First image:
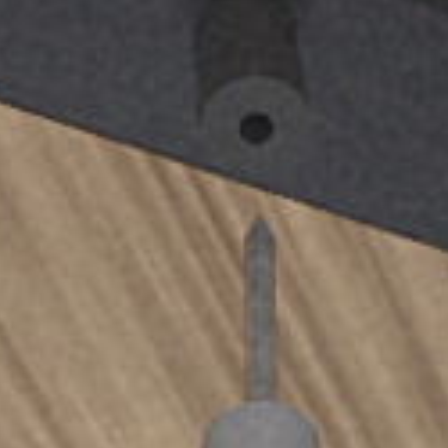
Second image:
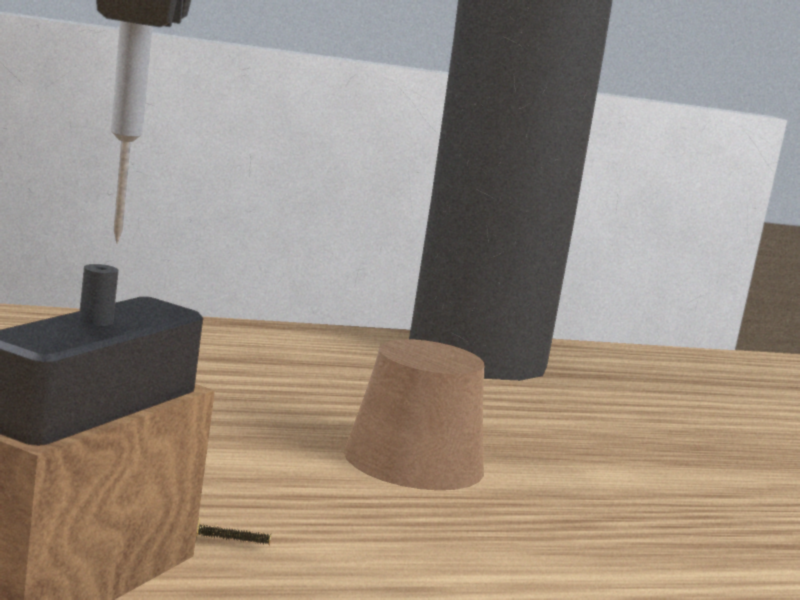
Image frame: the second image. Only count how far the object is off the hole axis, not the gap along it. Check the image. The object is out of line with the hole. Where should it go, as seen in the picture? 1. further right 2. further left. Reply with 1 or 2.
2
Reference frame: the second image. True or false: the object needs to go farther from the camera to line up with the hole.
True
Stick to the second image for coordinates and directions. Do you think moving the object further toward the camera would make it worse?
Yes
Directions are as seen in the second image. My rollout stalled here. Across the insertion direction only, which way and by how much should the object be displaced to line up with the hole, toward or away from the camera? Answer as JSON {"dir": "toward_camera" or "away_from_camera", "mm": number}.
{"dir": "away_from_camera", "mm": 1.1}
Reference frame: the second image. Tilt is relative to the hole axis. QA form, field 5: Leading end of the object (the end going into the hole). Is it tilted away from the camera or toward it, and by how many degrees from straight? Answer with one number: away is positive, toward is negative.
3°
